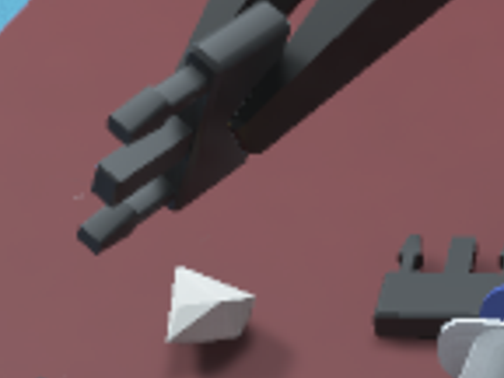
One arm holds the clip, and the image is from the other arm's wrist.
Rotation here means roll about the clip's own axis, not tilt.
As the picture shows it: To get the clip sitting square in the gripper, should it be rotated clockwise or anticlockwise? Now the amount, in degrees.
17° anticlockwise

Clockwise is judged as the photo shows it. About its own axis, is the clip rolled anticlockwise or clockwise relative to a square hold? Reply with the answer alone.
Clockwise

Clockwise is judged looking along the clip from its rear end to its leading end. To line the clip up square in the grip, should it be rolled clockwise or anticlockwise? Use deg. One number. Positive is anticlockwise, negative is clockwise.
-17
